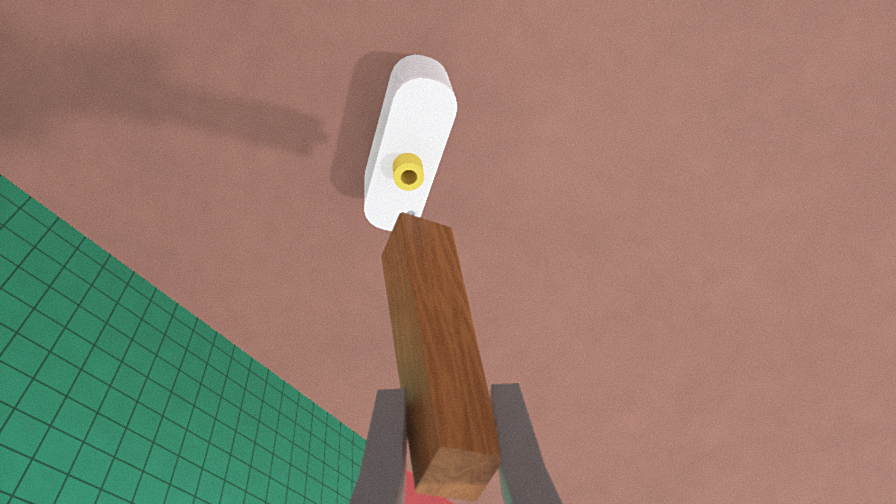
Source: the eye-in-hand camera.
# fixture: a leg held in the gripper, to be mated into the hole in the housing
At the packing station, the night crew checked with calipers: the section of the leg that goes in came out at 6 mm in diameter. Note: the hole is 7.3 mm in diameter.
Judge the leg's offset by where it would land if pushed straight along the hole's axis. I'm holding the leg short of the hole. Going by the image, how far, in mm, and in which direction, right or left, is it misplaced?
0.9 mm, left
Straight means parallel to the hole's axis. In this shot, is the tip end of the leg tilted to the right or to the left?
It's tilted to the left.
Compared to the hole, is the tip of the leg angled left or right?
Left.
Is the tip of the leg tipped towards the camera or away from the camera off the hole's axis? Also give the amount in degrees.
6.2 degrees away
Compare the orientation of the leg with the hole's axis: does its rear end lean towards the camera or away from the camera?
Towards
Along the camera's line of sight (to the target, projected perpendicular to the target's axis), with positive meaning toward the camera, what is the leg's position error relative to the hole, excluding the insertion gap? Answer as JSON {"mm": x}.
{"mm": -1.9}
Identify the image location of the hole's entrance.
[409, 177]
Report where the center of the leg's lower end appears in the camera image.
[411, 216]
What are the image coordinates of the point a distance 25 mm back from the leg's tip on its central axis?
[417, 248]
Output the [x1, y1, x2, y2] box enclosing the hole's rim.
[400, 169, 417, 184]
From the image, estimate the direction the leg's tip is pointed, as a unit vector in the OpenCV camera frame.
[-0.14, -0.50, 0.85]
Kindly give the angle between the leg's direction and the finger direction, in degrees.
6.2
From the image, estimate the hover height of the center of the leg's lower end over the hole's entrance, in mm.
27.7
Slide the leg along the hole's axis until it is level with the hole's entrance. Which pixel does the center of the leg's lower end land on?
[407, 181]
